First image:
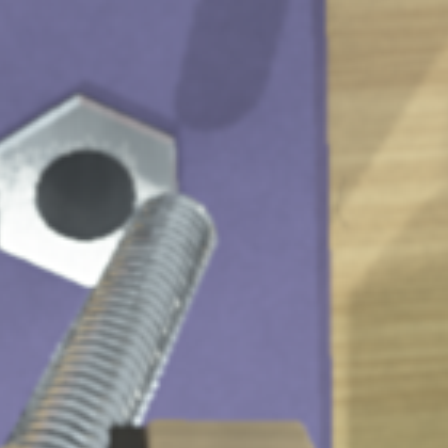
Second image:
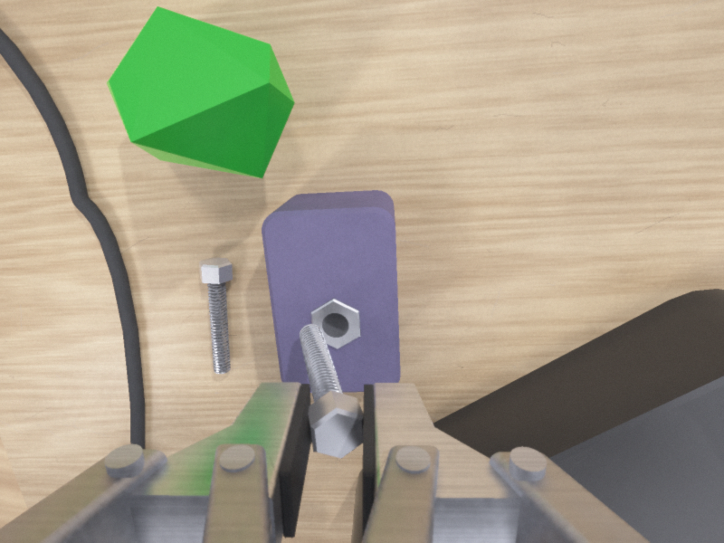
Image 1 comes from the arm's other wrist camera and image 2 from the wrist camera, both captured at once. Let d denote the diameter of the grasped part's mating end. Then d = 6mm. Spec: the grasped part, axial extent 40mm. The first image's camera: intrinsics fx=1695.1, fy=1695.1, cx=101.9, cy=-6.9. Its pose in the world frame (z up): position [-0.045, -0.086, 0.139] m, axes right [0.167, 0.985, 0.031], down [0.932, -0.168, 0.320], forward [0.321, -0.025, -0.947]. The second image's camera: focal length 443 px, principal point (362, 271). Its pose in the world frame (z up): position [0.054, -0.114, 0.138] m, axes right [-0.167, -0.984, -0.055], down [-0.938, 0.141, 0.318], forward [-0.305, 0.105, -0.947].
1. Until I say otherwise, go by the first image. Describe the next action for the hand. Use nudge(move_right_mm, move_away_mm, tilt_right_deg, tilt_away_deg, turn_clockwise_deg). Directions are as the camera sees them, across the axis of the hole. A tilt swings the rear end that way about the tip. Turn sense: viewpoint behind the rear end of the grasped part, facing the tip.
nudge(-5.7, -0.6, 16, 2, 0)
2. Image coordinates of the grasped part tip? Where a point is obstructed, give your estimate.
(173, 230)
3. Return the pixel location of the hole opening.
(85, 196)
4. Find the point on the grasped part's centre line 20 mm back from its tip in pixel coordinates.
(96, 387)
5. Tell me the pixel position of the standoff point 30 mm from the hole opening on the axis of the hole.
(97, 442)
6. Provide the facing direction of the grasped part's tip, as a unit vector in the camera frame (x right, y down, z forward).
[0.25, -0.31, 0.92]
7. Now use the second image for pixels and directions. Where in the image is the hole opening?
(335, 325)
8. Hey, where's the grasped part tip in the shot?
(310, 334)
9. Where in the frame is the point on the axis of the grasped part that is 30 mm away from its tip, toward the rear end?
(329, 402)
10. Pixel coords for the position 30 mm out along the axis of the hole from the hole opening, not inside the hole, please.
(318, 389)
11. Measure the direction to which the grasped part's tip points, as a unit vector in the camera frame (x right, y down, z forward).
[-0.23, -0.31, 0.92]
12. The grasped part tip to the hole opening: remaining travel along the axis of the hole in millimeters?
5.4 mm
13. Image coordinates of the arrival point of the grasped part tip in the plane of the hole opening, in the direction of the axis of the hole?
(314, 324)
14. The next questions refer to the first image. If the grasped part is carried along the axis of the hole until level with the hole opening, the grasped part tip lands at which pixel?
(168, 195)
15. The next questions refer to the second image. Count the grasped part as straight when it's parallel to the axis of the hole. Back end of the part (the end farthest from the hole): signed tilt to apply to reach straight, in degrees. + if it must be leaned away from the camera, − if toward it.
5°
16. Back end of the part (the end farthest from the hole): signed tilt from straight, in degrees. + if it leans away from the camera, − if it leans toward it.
-5°
